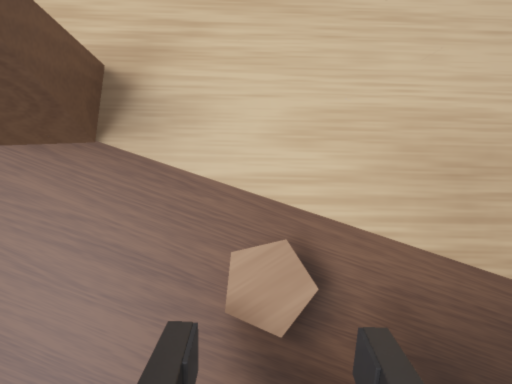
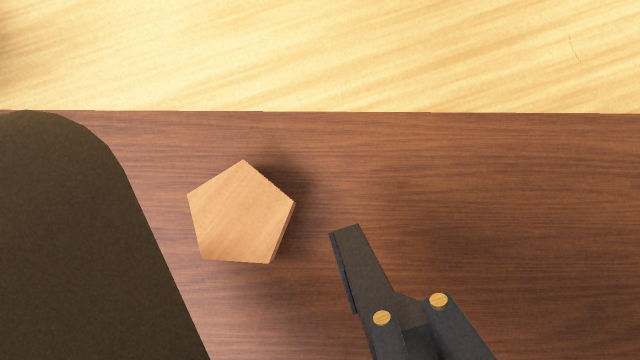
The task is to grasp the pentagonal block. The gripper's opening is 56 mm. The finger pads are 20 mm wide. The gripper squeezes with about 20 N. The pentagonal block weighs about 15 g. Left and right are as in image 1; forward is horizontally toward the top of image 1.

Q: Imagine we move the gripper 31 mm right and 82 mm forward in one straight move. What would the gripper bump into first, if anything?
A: Nothing

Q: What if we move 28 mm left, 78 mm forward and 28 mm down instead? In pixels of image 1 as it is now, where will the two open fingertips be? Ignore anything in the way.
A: (160, 174) and (270, 178)

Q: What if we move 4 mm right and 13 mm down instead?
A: (213, 343) and (355, 347)

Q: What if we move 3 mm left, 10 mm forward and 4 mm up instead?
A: (189, 316) and (345, 320)

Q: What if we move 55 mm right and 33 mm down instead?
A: (331, 340) and (456, 344)

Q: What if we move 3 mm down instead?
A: (199, 345) and (352, 349)
